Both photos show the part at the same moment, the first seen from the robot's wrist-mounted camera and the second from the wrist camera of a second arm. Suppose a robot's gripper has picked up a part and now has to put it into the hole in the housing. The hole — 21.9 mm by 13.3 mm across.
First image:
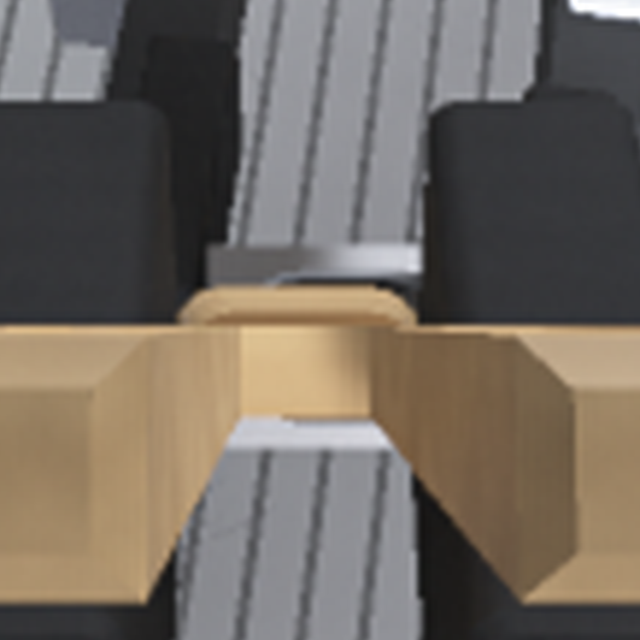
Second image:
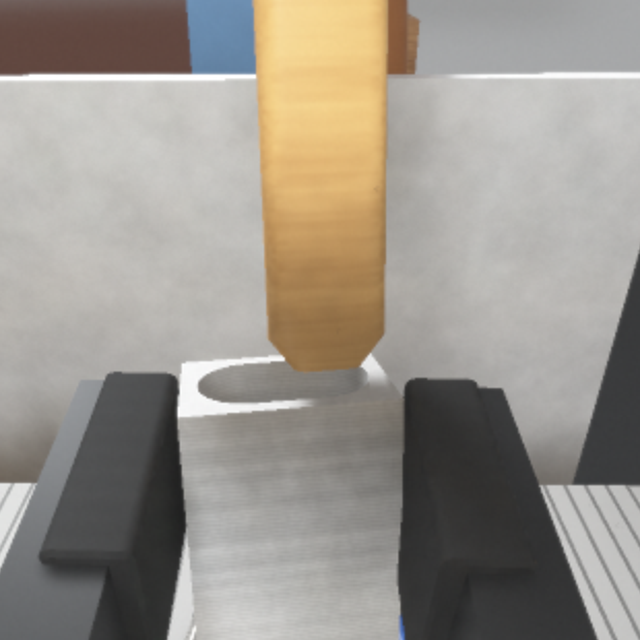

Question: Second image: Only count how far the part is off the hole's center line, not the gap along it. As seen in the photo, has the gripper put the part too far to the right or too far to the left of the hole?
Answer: It has put it too far to the right.
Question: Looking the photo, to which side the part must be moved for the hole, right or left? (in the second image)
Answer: Left
